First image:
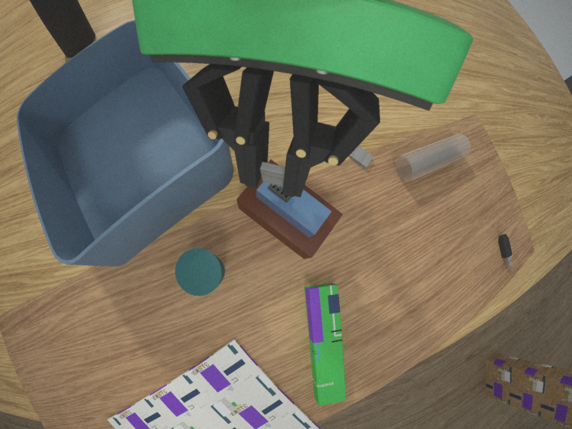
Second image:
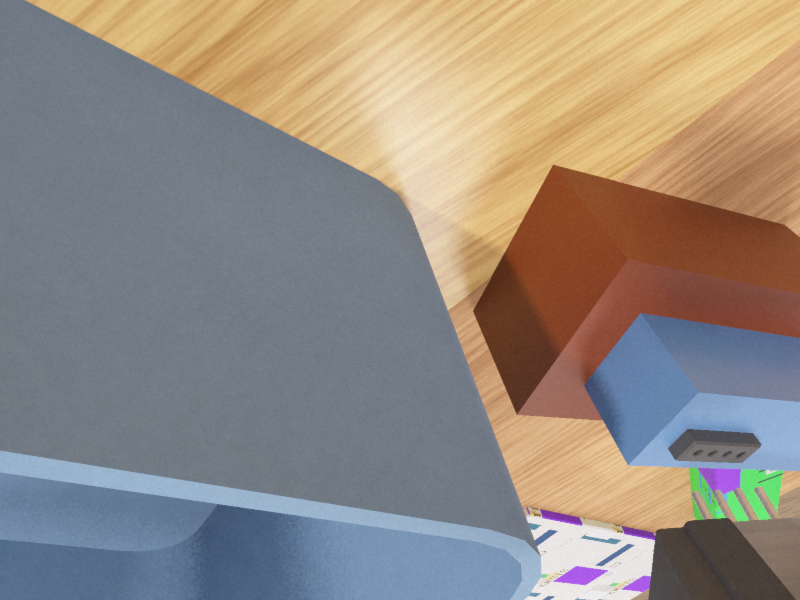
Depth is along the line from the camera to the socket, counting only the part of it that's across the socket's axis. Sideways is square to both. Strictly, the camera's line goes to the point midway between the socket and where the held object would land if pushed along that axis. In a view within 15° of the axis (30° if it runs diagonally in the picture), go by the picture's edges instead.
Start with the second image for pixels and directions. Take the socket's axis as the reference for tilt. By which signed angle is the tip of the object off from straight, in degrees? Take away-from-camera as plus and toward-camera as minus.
+7°

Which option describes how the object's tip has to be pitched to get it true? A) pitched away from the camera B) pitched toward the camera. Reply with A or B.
B

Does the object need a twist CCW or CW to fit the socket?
It needs a 22° twist CW.

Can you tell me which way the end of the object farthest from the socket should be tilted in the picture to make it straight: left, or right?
Right

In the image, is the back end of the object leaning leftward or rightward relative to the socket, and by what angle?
Leftward, 5°

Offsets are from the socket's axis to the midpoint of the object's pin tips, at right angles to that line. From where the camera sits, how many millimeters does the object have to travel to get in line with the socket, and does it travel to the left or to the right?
2.5 mm, to the right

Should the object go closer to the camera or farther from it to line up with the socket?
Farther

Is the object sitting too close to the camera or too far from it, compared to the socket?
Too close

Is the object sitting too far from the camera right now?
No
